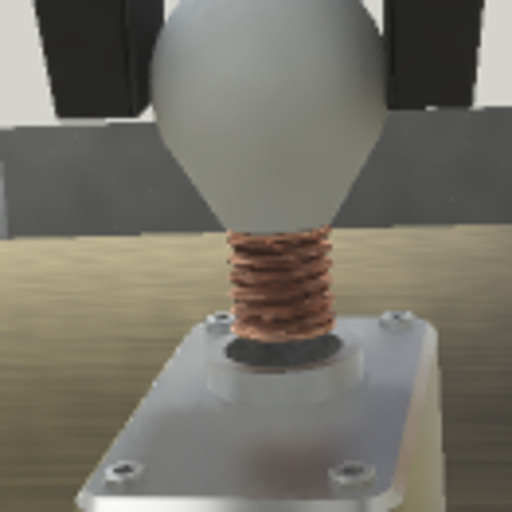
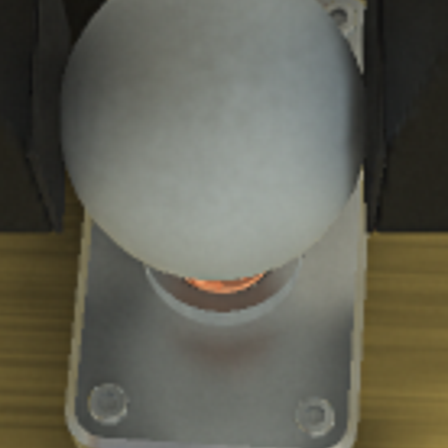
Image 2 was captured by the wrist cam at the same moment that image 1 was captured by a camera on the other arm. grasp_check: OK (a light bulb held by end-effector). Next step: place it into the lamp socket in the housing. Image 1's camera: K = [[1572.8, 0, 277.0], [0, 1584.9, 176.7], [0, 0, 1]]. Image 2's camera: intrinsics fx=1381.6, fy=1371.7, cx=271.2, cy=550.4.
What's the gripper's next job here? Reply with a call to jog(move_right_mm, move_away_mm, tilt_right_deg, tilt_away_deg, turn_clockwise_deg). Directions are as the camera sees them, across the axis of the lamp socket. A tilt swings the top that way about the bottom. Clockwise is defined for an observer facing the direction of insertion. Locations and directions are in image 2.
jog(0.1, 1.7, 0, 3, 0)
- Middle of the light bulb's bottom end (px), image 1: (283, 329)
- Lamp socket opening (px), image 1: (283, 347)
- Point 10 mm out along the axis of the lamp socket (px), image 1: (278, 272)
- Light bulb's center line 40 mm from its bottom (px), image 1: (266, 18)
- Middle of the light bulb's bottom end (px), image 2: (222, 241)
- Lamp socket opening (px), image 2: (222, 235)
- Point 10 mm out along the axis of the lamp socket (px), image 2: (220, 199)
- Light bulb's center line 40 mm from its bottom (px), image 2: (211, 86)
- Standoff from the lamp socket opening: 1.8 mm
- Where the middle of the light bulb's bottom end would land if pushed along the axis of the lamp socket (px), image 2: (222, 247)
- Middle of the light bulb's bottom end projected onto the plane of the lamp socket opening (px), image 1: (284, 342)
